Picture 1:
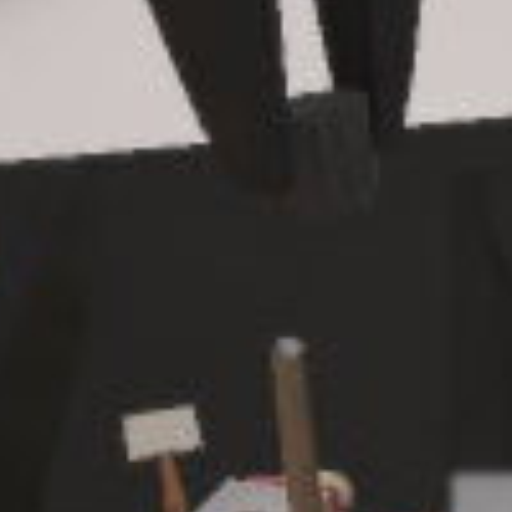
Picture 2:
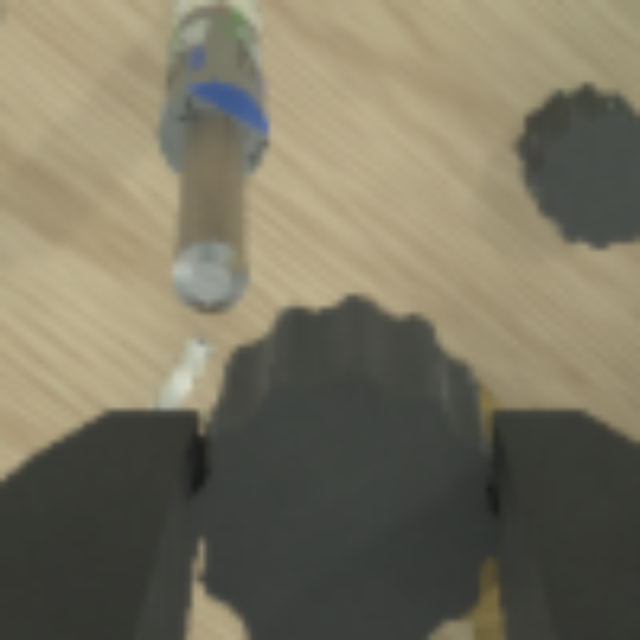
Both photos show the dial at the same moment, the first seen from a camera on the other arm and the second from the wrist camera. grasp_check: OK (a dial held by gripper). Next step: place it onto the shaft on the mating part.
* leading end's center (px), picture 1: [327, 201]
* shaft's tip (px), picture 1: [287, 341]
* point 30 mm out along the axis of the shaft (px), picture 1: [272, 211]
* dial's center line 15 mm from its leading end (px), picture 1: [314, 134]
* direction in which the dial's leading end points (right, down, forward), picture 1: [0.14, 0.93, 0.35]
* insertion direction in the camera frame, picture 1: [0.06, 0.94, 0.34]
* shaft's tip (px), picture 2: [210, 282]
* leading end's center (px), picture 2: [346, 429]
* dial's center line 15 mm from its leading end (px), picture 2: [345, 492]
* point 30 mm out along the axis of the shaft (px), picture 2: [207, 391]
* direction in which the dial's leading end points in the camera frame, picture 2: [0.01, -0.18, 0.98]
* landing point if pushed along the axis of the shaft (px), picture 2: [328, 316]
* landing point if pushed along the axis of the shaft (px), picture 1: [339, 328]
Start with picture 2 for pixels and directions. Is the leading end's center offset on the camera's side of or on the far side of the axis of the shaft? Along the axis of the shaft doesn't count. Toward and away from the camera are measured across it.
far side
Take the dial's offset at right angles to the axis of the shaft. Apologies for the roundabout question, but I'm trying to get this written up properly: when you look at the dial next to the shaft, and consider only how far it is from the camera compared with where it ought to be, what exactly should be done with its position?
Move it closer to the camera
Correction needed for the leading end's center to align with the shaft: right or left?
left
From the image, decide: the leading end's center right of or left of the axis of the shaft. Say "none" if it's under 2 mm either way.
right
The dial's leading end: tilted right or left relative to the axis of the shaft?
right
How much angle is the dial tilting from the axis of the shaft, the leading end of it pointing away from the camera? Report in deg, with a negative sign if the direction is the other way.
3
